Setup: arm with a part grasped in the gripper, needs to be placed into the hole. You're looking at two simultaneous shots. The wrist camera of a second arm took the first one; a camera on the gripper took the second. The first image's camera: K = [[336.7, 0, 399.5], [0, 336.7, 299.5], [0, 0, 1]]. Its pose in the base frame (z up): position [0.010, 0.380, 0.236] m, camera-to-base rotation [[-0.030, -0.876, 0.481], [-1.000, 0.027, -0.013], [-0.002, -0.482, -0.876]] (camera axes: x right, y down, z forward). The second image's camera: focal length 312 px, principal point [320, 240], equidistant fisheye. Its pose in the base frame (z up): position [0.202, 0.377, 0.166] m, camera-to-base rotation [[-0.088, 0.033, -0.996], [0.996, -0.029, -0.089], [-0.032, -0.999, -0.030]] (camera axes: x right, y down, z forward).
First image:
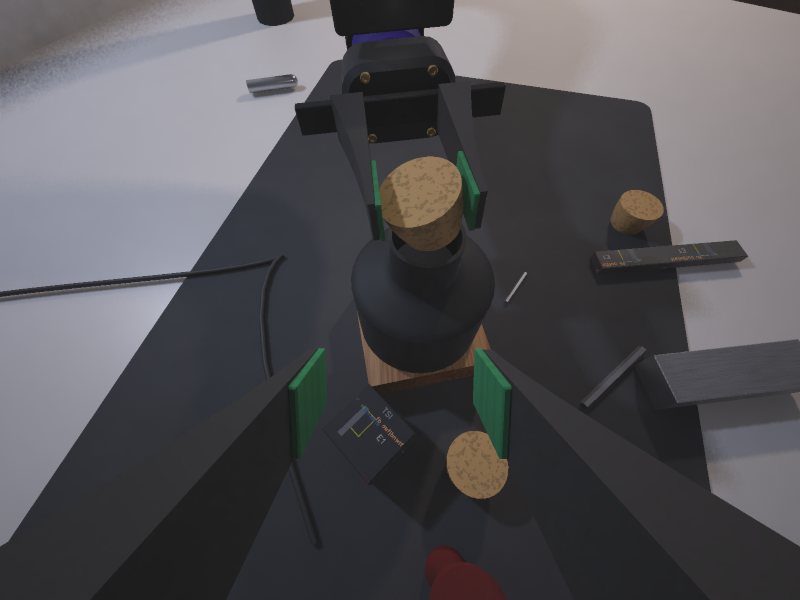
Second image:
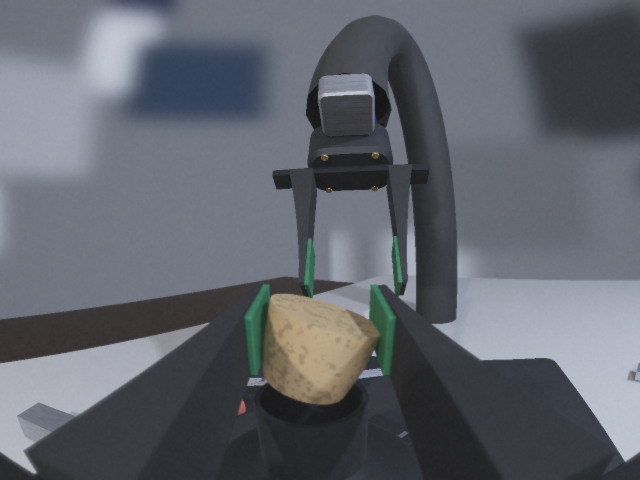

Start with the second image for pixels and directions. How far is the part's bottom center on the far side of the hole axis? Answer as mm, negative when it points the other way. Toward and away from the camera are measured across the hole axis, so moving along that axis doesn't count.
-0.3
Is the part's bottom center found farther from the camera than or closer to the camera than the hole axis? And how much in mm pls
Closer, 0.3 mm
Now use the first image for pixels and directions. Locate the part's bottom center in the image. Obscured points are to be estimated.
[431, 225]
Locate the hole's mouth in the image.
[427, 235]
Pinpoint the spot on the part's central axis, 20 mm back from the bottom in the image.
[419, 196]
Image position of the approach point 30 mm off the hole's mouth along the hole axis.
[432, 185]
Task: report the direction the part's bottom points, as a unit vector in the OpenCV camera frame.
[0.32, 0.40, 0.86]
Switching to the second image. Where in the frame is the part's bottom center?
[304, 380]
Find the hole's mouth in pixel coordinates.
[311, 395]
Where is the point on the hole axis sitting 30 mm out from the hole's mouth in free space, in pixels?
[307, 308]
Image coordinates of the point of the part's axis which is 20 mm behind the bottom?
[323, 324]
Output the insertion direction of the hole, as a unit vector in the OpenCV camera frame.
[0.03, 1.00, 0.03]
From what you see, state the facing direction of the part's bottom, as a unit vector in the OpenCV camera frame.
[-0.30, 0.95, 0.01]
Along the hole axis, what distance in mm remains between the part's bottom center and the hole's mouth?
5.9 mm
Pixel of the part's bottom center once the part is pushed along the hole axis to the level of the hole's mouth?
[305, 396]
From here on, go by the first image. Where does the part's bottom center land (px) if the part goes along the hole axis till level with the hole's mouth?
[430, 234]
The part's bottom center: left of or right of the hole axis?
Right
